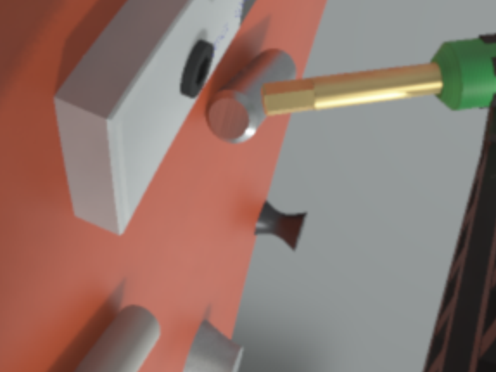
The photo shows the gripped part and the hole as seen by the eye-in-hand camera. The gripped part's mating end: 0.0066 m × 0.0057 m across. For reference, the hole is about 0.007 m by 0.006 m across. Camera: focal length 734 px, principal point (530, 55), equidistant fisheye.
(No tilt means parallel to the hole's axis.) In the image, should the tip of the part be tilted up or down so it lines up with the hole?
up

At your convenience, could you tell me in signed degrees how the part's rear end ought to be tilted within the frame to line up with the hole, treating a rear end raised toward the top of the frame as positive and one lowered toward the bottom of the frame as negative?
-27°

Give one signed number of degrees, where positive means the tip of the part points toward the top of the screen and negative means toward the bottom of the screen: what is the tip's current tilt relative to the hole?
-27

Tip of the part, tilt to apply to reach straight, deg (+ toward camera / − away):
-15°

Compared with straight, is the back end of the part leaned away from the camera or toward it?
Away from the camera

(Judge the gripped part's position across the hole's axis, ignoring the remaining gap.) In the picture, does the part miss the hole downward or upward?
It misses downward in the picture.

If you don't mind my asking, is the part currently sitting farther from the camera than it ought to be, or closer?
closer

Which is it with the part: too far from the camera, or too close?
Too close to the camera, 2 mm.
